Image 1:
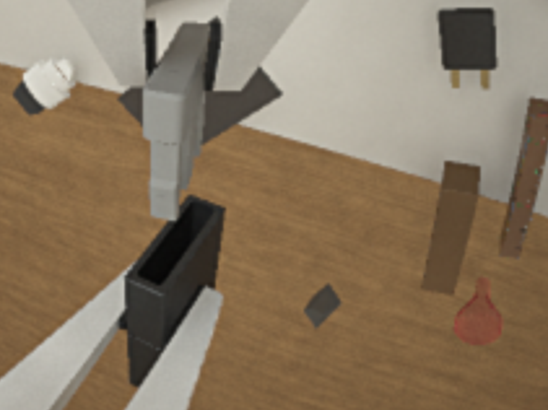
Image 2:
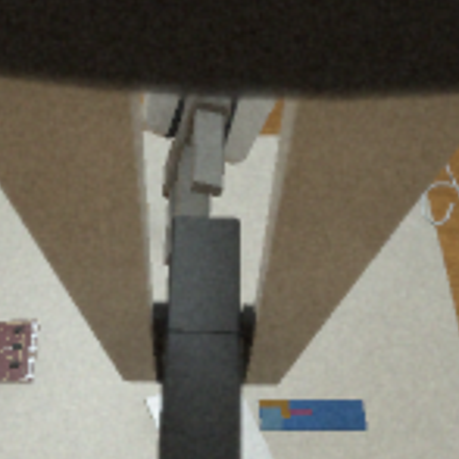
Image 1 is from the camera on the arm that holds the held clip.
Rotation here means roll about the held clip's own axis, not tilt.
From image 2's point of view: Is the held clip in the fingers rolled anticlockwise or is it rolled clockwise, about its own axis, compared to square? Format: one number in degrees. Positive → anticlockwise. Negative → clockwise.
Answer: 13
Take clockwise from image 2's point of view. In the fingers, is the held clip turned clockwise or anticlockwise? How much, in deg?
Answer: 13° anticlockwise
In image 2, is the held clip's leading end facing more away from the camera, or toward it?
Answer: toward
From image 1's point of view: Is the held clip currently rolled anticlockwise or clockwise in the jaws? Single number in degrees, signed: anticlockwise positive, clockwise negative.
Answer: -13
